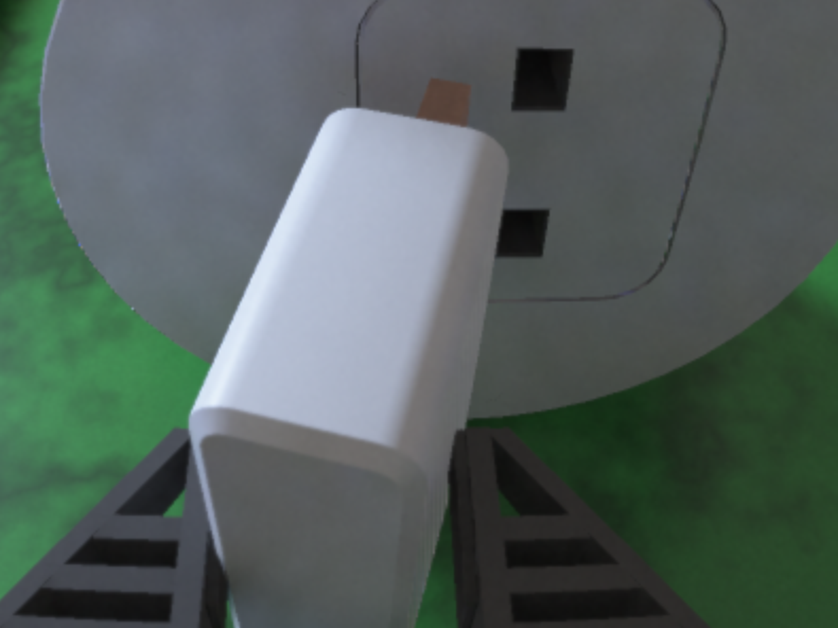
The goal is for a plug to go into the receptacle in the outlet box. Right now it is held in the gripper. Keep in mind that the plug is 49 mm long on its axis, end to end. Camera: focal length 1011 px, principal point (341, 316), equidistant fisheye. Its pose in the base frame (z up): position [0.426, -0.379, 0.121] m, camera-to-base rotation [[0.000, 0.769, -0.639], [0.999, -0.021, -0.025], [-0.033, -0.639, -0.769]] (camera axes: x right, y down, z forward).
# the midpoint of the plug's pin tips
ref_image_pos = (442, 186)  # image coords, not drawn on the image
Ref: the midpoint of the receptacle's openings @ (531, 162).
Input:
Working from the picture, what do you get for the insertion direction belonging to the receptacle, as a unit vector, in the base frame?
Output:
[-1.00, 0.00, 0.00]
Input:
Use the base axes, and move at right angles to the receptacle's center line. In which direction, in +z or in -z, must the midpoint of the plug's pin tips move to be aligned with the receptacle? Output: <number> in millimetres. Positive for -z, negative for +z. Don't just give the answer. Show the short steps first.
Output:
Move right ≈ 9.8 mm, along [0.00, 0.98, 0.18]
Move away from the camera ≈ 0.8 mm, along [0.00, 0.18, -0.98]
z: 9.8 × 0.18 + 0.8 × -0.98 = 1.0 mm
=> -1.0
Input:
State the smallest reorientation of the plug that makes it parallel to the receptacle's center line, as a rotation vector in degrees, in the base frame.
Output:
[0, 1, 16]
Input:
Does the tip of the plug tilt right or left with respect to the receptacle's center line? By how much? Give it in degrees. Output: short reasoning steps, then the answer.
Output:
Tip at (442, 186)
30 mm back along its center line: (370, 413)
If it were straight, that would be at (464, 424)
The difference has a component of 91.1 px left
At about 11.53 px/mm, that's 91.1 / 11.53 = 7.9 mm
Its back end leans asin(7.9 / 30) = 15° that way, so its tip points right
=> 15° right
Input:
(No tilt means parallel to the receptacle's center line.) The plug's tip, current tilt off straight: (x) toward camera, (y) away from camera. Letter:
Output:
y
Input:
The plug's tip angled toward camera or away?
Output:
away
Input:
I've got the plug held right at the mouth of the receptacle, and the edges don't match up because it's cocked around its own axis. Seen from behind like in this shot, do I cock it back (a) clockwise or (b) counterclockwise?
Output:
b
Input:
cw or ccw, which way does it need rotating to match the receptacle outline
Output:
ccw
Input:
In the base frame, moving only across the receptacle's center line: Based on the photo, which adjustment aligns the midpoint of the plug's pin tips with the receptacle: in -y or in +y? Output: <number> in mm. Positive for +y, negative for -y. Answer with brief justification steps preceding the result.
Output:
Move right ≈ 9.8 mm, along [0.00, 0.98, 0.18]
Move away from the camera ≈ 0.8 mm, along [0.00, 0.18, -0.98]
y: 9.8 × 0.98 + 0.8 × 0.18 = 9.7 mm
=> 9.7
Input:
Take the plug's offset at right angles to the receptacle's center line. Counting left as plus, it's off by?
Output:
9.8 mm
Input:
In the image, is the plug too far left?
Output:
Yes
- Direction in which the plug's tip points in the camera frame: [0.27, -0.74, 0.62]
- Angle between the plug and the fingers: 16°
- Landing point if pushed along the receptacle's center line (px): (440, 170)
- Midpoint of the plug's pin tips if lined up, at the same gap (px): (534, 178)
